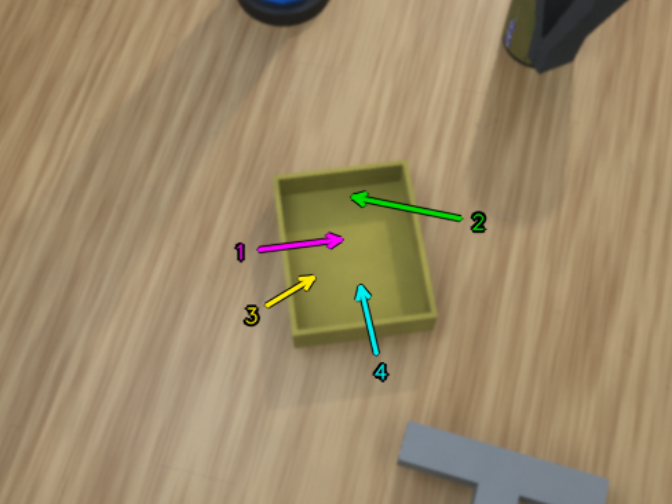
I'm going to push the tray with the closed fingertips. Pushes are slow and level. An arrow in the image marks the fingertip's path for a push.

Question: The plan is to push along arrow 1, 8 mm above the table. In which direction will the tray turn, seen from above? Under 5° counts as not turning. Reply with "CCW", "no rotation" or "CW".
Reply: CW
